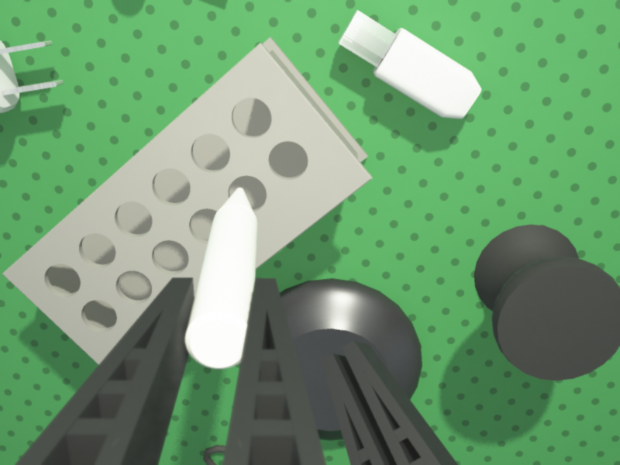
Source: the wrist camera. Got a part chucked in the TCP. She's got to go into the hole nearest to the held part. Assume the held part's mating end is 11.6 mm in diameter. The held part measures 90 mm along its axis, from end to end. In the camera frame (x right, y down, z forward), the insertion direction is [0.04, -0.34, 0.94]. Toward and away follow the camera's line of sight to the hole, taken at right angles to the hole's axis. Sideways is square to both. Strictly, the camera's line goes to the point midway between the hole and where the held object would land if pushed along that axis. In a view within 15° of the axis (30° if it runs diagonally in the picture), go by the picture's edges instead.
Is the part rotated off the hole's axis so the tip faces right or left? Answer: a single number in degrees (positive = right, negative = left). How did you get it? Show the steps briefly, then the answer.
Tip at [239, 191]
50 mm back along its center line: [231, 254]
If it were straight, that would be at [210, 251]
The difference has a component of 20.3 px right
At about 4.29 px/mm, that's 20.3 / 4.29 = 4.7 mm
Its back end leans asin(4.7 / 50) = 5° that way, so its tip points left
Answer: -5
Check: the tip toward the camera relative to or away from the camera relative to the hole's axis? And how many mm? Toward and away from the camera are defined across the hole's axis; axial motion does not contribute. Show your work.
Tip at [239, 191], hole at [247, 194]
Gap along the axis ≈ 2.2 mm
Pushed straight in, it lands at [240, 189]
Its miss has a component of 1.7 px toward the camera
Scale that way ≈ 3.06 px/mm
Offset = 1.7 / 3.06 = 0.6 mm
Answer: Toward, 0.6 mm
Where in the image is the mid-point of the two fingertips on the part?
[225, 303]
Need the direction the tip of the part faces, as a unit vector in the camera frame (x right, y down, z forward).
[-0.06, -0.36, 0.93]
